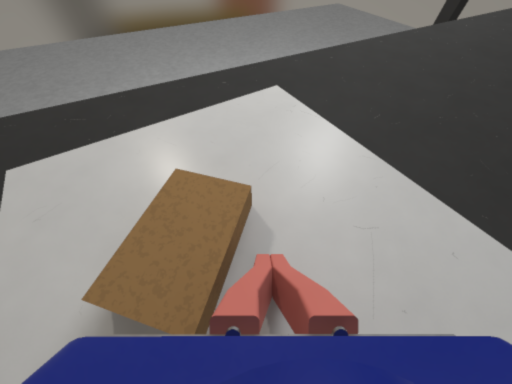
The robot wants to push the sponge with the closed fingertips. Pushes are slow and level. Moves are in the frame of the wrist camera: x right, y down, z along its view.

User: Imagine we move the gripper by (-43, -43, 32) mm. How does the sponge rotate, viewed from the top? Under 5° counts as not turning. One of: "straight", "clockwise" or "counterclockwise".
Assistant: counterclockwise

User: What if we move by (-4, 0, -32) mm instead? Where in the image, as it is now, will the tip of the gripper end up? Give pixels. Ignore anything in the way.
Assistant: (265, 292)
